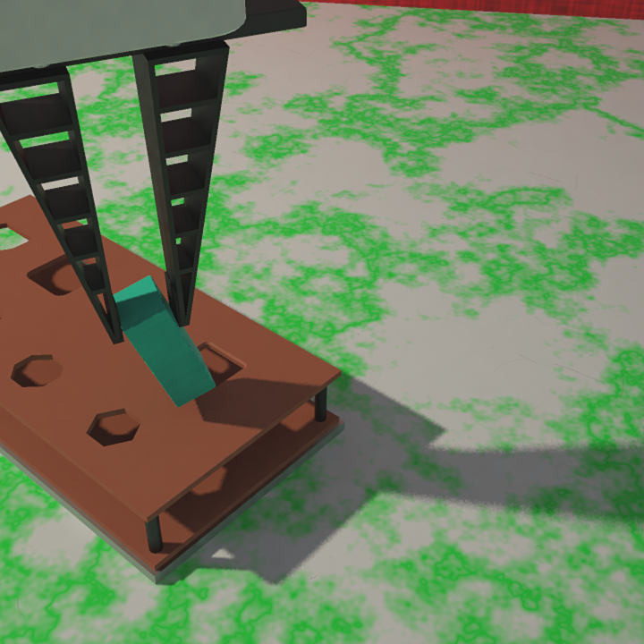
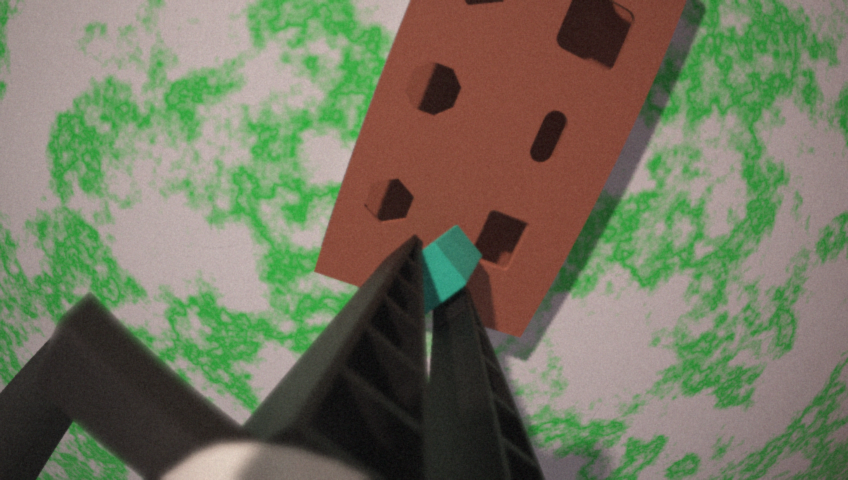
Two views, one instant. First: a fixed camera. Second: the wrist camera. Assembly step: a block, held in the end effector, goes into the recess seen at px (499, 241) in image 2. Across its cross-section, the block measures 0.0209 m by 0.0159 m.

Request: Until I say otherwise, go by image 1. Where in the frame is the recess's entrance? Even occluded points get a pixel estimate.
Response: (210, 363)

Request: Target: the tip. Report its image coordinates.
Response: (189, 379)

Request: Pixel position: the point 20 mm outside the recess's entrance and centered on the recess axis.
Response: (207, 323)

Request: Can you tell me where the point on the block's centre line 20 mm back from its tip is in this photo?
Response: (165, 345)

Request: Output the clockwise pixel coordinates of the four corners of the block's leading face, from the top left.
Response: (162, 372), (200, 351), (216, 386), (177, 408)

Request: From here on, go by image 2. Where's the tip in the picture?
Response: (449, 256)

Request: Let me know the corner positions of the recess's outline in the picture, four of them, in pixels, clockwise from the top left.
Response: (492, 210), (529, 225), (506, 269), (470, 257)

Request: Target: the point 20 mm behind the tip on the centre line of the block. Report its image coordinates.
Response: (439, 267)

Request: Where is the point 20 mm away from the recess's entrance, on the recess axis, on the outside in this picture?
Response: (508, 263)

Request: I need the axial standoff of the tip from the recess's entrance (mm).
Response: 9.6

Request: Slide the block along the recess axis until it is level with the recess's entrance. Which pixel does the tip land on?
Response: (447, 245)

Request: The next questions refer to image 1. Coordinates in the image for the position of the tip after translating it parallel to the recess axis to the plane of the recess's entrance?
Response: (191, 398)

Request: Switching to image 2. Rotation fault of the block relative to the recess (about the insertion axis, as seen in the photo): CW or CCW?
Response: CW

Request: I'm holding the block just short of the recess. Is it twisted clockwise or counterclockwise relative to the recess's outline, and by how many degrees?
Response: Clockwise, 27 degrees.

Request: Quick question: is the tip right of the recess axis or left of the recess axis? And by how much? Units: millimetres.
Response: 20.9 mm left

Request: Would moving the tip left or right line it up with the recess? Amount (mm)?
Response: 20.9 mm right

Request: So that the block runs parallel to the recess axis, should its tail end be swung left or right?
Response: right

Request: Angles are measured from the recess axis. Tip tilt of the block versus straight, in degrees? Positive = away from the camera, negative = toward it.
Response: +19°

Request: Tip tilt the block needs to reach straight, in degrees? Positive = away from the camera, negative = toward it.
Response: -19°

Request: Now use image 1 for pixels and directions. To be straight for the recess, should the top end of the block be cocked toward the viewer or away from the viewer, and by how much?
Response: Away from the viewer, 6°

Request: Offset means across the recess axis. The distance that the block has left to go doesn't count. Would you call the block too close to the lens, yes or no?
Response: Yes
